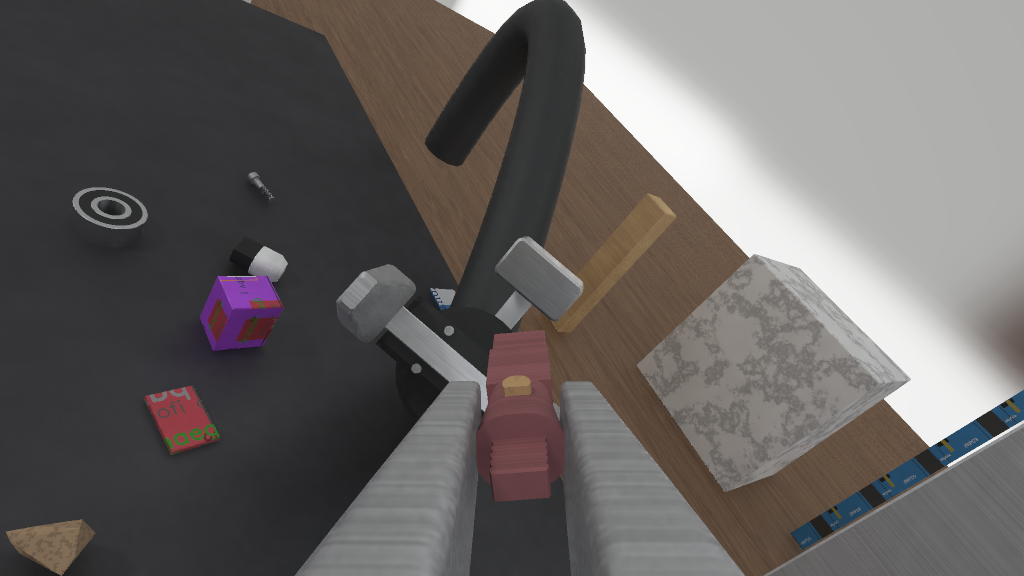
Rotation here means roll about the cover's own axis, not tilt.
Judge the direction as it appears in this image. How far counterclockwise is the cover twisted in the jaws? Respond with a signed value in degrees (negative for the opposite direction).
5
